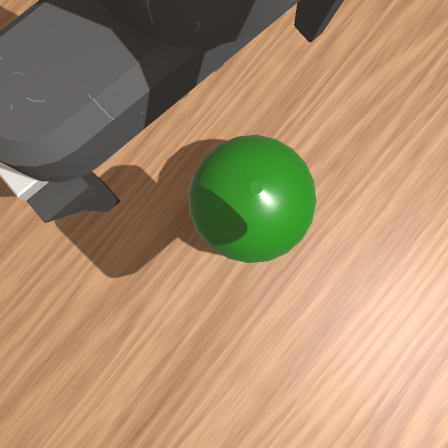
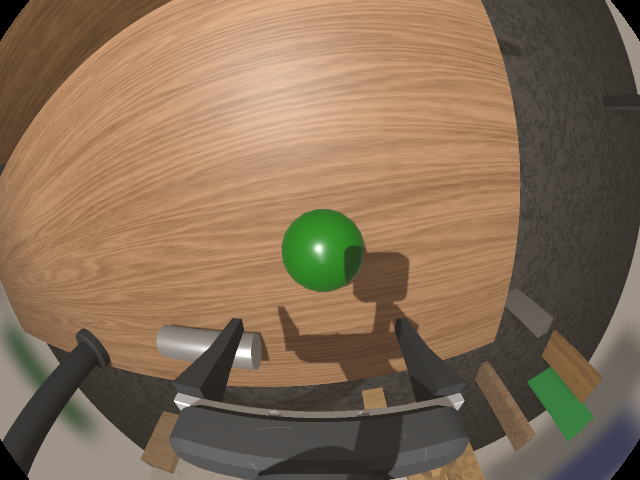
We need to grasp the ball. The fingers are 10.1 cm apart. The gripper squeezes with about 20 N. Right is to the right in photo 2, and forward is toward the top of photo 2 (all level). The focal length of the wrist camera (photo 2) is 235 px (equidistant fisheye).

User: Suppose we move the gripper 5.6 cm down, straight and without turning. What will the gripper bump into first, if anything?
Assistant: Nothing

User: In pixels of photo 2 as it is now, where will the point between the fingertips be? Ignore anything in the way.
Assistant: (319, 284)

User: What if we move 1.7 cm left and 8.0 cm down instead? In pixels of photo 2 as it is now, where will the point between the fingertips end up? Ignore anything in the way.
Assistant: (301, 272)

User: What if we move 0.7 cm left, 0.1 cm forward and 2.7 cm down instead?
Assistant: (309, 302)
